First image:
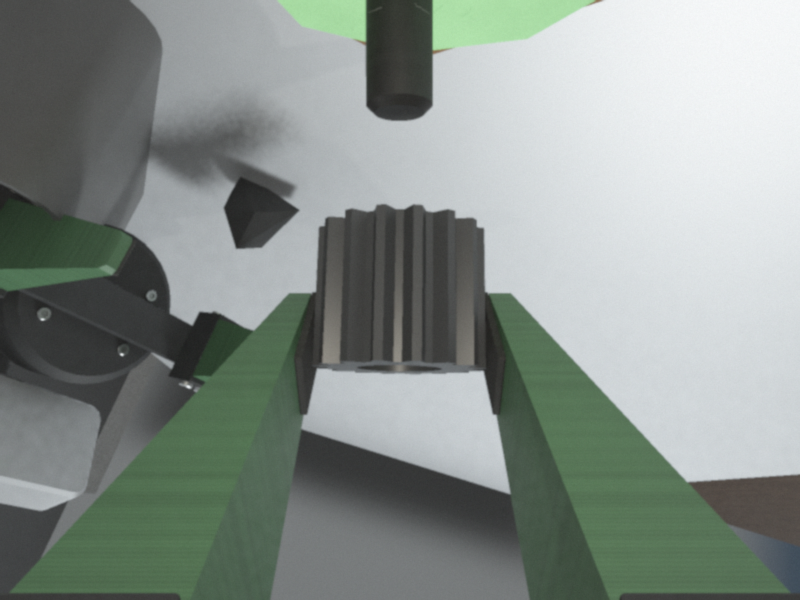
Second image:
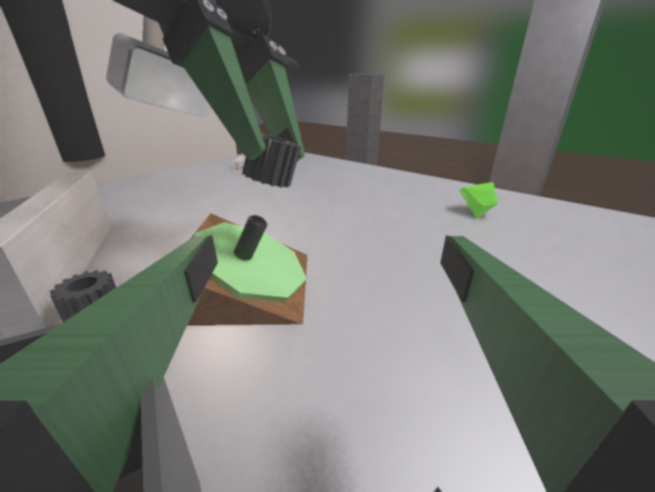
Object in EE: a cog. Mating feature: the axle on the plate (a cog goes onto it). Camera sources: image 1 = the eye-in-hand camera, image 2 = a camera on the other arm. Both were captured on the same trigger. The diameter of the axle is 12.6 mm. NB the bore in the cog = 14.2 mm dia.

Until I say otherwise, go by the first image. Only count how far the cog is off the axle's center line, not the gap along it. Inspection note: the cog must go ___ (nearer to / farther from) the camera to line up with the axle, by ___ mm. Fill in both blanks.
Farther from, 7 mm
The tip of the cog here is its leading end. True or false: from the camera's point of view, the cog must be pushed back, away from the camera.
True
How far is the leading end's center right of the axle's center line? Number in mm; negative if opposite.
0
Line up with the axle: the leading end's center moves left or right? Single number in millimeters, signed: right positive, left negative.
0
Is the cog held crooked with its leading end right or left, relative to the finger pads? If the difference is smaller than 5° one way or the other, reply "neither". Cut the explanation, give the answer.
neither
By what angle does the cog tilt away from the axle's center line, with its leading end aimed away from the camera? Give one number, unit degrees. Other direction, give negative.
12
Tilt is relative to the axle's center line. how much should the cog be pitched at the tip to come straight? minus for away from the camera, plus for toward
+12°
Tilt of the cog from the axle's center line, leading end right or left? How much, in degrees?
Right, 1°
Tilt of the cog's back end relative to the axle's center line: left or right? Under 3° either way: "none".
none
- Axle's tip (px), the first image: (399, 113)
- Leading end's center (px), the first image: (401, 233)
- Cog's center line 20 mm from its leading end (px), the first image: (399, 347)
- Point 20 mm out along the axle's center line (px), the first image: (399, 220)
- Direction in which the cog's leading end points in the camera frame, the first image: [0.02, -0.98, 0.20]
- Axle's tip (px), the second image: (258, 219)
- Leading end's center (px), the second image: (266, 179)
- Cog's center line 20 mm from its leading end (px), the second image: (274, 145)
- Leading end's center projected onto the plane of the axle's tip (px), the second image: (251, 212)
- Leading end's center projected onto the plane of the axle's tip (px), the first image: (401, 100)
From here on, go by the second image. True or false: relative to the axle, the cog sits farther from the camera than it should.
True
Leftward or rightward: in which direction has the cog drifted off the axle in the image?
Leftward
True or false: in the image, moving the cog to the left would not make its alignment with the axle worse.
False
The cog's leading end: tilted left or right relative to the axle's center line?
Right
